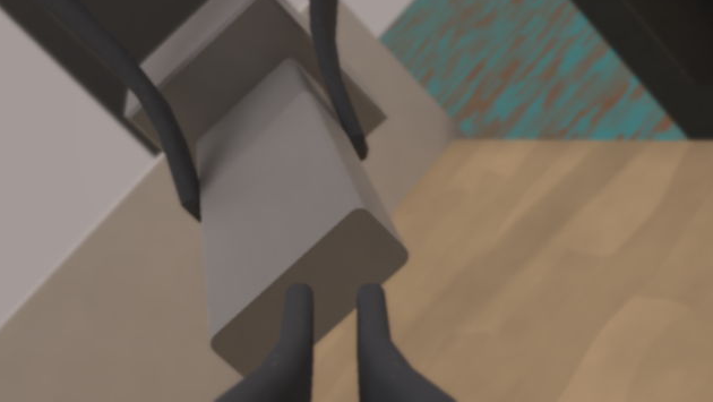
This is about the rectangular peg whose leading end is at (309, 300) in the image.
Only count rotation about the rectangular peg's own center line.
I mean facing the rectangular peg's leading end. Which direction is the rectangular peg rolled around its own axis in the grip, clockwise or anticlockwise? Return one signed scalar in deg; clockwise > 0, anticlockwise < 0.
-22
